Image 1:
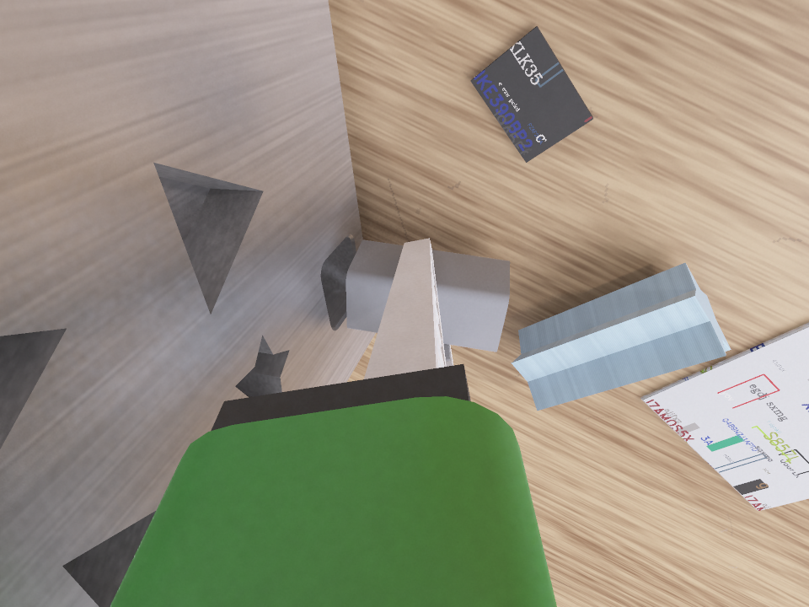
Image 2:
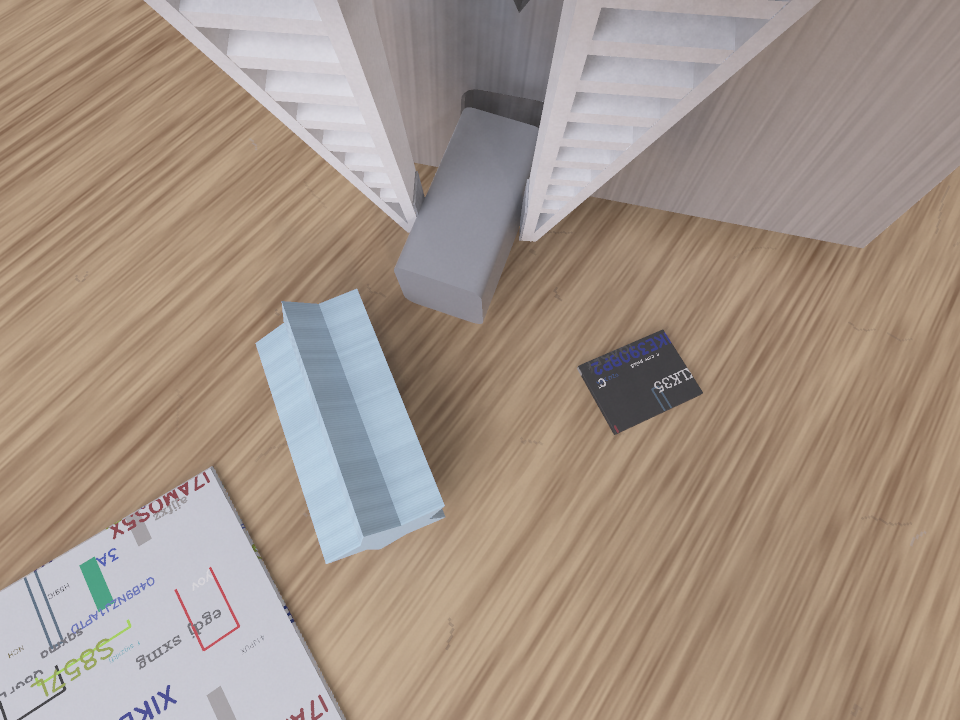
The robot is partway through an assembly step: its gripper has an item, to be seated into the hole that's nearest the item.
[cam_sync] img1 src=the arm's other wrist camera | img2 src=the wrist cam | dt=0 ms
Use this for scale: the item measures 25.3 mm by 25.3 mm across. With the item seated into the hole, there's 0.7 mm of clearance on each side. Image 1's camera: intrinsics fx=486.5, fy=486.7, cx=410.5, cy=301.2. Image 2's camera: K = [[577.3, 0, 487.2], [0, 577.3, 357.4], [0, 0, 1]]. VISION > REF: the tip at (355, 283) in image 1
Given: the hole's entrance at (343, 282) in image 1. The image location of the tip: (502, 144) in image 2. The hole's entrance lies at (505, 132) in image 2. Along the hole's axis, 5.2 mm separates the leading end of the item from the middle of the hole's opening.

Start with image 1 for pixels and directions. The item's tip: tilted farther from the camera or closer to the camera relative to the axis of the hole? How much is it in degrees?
closer, 12°
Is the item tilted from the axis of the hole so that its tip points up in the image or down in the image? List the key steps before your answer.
Tip at (355, 283)
50 mm back along its center line: (493, 304)
If it were straight, that would be at (493, 298)
The difference has a component of 6.6 px down in the image
At about 2.91 px/mm, that's 6.6 / 2.91 = 2.3 mm
Its tail end leans asin(2.3 / 50) = 3° that way, so its tip points up in the image
Answer: up
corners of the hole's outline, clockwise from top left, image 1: (352, 232), (361, 292), (333, 332), (320, 268)
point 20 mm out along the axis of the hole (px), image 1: (394, 287)
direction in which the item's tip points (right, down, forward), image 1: [-0.98, -0.15, 0.09]
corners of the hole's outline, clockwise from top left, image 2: (464, 89), (554, 106), (541, 169), (462, 154)
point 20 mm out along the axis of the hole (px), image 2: (493, 182)
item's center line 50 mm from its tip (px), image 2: (444, 287)
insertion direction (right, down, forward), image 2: [0.19, -0.90, 0.39]
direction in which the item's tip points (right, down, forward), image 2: [0.34, -0.91, 0.25]
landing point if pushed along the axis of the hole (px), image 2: (505, 131)
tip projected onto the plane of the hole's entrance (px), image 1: (342, 282)
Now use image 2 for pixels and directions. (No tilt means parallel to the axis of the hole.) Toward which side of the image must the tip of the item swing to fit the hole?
Left
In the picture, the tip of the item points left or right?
right
